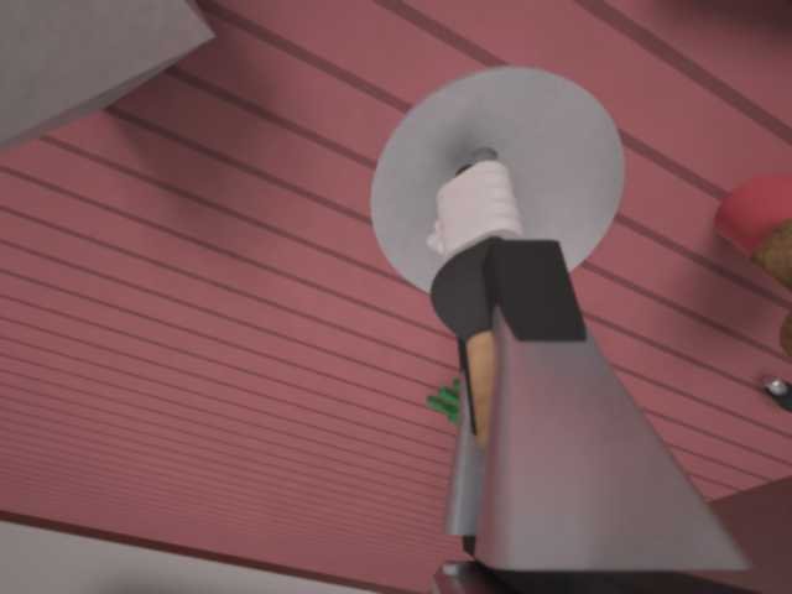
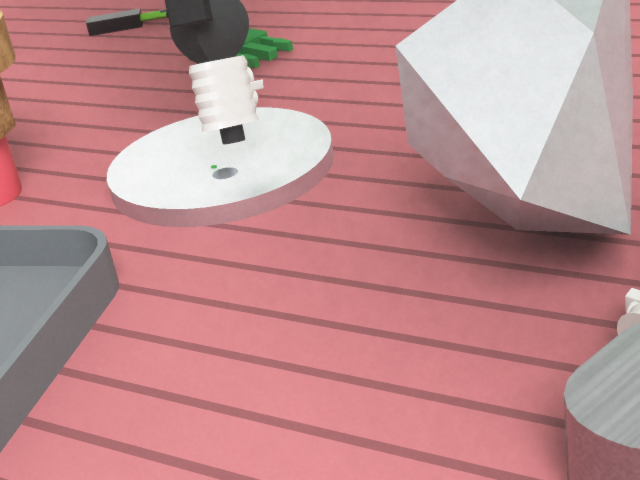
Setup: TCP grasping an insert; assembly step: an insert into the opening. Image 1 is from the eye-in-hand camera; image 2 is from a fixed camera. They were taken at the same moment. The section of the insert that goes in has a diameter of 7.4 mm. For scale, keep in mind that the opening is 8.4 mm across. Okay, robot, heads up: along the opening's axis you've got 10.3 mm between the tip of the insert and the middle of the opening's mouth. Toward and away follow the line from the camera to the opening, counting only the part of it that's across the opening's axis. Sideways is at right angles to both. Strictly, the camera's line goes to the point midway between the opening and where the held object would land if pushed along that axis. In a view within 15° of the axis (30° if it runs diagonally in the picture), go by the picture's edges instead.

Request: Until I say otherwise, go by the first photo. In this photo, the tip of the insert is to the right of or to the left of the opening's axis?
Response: Left
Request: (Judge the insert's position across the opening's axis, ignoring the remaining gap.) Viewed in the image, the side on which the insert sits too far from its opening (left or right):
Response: Left
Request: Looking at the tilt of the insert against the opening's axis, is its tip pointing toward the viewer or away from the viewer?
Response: Toward
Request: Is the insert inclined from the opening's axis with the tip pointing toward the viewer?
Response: Yes
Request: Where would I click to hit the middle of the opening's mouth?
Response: (483, 162)
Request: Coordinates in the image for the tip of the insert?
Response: (468, 175)
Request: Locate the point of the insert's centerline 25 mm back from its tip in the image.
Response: (481, 249)
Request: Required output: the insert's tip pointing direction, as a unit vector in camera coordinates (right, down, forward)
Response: [-0.01, -0.87, 0.50]
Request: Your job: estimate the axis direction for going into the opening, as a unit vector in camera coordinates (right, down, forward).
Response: [0.08, -0.65, 0.76]
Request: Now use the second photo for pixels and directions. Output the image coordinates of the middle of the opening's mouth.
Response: (225, 173)
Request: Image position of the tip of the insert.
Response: (234, 142)
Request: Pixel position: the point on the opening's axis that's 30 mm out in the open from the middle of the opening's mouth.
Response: (206, 86)
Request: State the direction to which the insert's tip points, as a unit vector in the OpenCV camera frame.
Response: [0.20, 0.97, 0.16]
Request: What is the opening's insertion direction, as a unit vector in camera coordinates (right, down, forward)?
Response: [0.15, 0.86, 0.49]
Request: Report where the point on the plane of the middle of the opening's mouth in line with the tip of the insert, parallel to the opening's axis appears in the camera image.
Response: (240, 171)
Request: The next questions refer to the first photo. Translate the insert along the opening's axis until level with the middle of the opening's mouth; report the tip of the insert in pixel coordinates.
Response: (465, 162)
